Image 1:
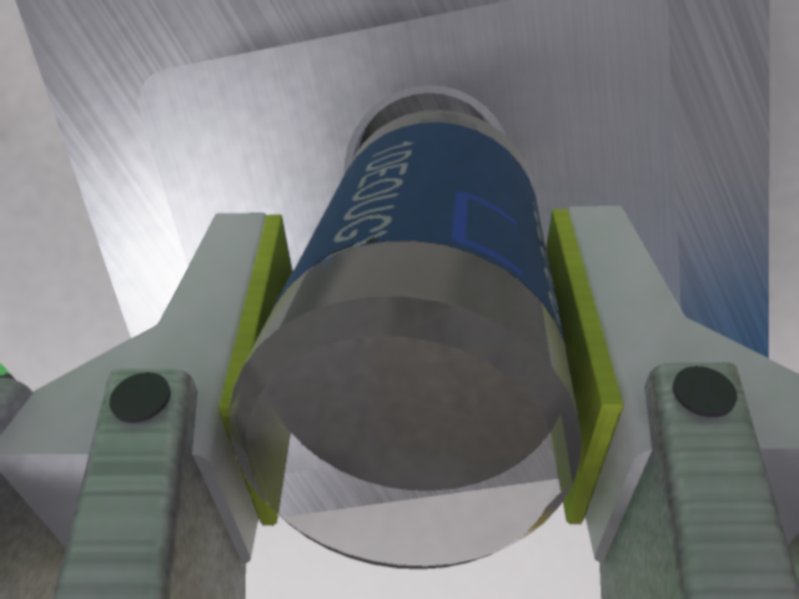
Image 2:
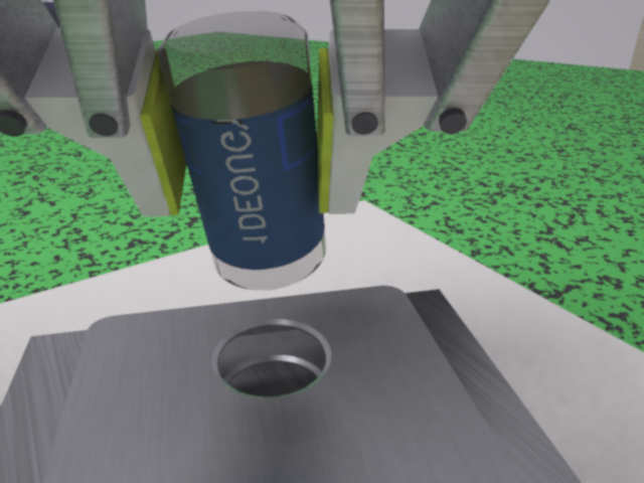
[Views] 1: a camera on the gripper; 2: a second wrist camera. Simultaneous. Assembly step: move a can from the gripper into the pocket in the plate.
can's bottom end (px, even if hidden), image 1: (438, 201)
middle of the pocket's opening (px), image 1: (428, 174)
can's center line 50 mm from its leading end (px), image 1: (404, 421)
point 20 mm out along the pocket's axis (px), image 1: (430, 192)
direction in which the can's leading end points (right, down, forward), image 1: [0.11, -0.50, 0.86]
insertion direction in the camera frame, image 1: [0.02, -0.33, 0.94]
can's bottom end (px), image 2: (271, 256)
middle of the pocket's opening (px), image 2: (271, 354)
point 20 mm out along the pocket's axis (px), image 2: (268, 294)
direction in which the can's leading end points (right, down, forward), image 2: [0.07, 0.78, 0.63]
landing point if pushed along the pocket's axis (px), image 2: (275, 353)
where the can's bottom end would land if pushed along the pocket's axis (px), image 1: (433, 170)
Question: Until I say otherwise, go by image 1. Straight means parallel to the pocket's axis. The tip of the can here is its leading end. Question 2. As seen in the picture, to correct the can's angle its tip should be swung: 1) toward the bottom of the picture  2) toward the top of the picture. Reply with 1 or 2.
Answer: 1
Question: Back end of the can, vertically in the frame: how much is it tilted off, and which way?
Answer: 11°, down
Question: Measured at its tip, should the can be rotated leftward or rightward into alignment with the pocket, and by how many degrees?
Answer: Leftward, 5°
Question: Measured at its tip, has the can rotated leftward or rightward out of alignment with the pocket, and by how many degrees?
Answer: Rightward, 5°
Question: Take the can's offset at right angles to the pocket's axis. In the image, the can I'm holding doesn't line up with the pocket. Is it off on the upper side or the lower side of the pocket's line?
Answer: upper
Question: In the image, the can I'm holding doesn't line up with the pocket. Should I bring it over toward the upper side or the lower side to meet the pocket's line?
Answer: lower
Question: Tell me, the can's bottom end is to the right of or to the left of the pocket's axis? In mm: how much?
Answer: right, 1 mm
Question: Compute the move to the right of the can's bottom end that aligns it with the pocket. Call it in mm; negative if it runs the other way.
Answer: -1
